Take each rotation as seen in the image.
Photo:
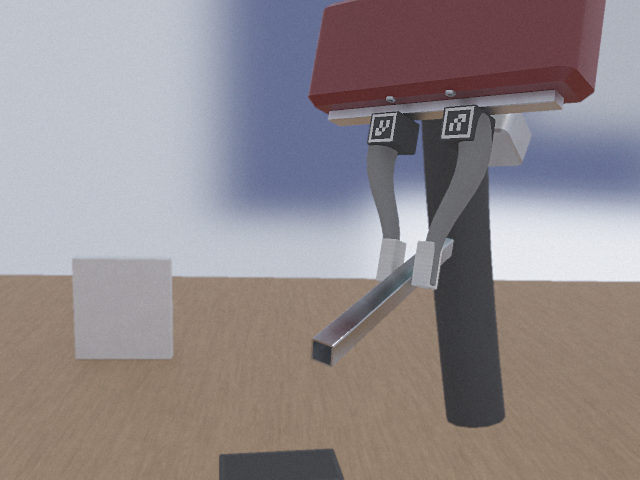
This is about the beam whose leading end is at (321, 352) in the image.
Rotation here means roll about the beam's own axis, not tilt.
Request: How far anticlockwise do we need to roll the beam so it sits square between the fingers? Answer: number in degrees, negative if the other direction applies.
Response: 14
